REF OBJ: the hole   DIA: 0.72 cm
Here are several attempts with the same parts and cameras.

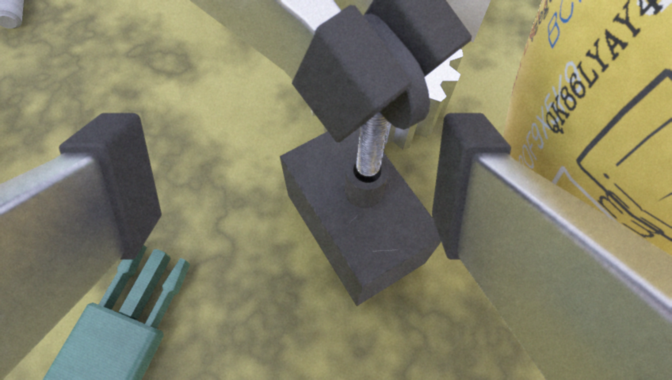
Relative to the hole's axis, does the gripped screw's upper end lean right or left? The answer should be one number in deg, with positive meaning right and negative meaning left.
0
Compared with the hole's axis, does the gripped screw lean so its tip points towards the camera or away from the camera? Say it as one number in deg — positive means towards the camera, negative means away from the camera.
0
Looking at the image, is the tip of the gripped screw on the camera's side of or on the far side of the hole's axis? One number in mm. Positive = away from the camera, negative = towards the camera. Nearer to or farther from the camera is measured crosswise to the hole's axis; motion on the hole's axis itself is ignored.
0.0
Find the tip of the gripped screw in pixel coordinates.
(368, 165)

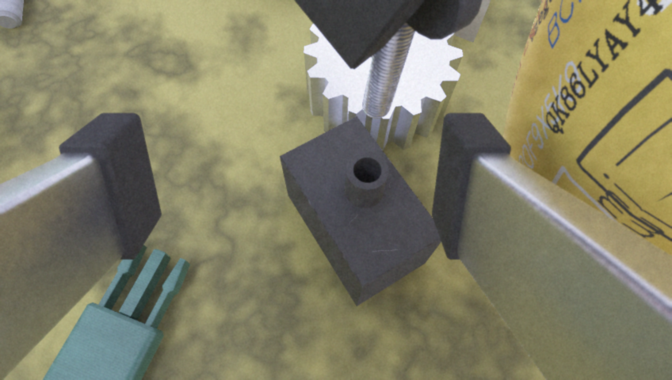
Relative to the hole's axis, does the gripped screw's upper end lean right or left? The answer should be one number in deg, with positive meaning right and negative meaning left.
3
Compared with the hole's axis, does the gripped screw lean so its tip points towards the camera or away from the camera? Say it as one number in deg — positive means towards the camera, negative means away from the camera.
-3
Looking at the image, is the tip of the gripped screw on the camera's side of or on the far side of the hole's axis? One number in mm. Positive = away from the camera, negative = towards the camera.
2.4
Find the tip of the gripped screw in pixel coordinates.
(376, 106)

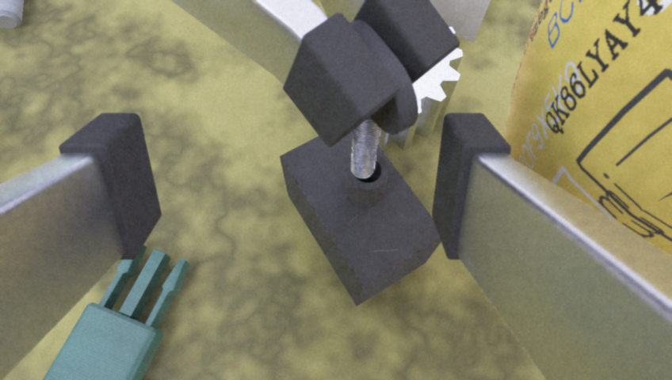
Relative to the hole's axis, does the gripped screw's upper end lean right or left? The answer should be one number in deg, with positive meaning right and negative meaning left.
-1
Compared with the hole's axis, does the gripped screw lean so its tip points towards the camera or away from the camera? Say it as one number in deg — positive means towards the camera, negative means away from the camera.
-1
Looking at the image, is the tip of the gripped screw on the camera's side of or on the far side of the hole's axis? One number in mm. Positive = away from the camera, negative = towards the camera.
-0.6
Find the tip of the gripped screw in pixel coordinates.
(362, 168)

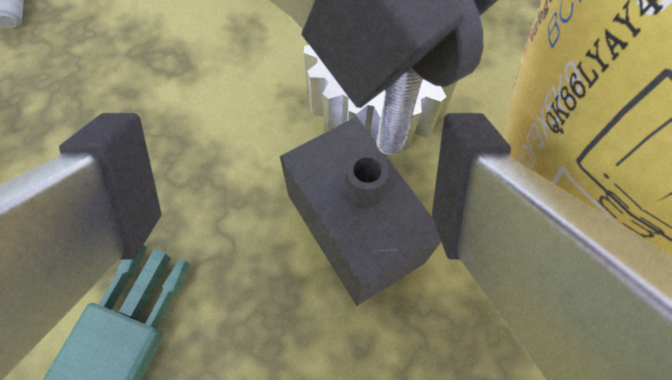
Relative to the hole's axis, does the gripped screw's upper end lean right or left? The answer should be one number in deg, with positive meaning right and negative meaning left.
0
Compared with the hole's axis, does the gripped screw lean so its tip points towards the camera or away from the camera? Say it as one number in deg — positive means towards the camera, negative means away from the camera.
0
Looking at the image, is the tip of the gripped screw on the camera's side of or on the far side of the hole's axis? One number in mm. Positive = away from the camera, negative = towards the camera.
-2.5
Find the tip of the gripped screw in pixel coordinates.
(390, 143)

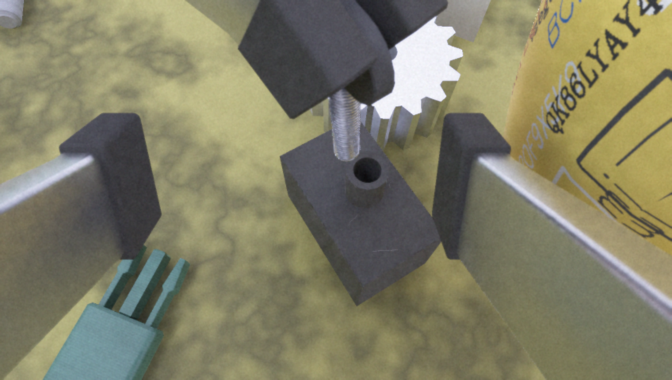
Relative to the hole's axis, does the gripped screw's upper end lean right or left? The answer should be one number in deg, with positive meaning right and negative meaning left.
-2
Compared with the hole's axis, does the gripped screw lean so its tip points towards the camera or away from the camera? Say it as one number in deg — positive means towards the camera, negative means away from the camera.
-2
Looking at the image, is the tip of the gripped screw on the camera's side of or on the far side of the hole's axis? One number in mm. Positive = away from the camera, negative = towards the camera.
-1.7
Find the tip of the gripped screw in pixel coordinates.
(346, 150)

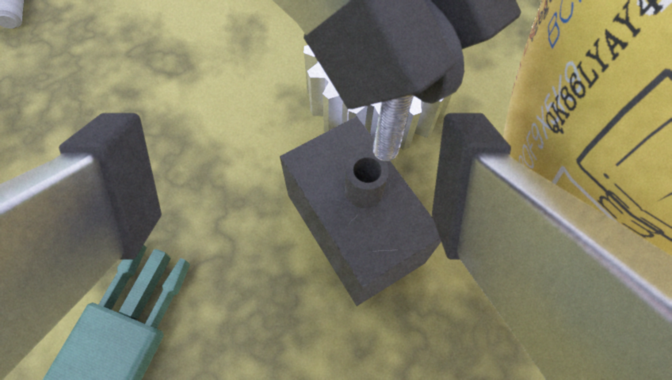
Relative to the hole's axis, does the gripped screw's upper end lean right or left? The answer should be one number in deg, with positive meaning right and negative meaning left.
0
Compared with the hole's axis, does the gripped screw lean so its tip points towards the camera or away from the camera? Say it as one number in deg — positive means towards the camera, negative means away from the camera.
0
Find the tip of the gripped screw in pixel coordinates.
(385, 150)
